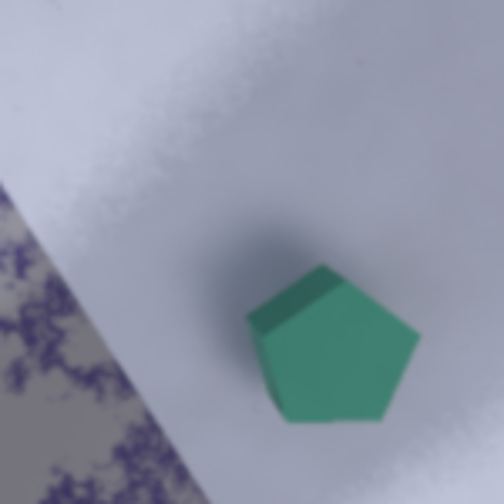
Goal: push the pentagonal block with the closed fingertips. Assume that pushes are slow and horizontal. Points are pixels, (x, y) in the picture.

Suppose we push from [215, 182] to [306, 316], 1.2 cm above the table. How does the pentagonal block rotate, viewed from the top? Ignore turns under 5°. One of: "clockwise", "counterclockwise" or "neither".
neither
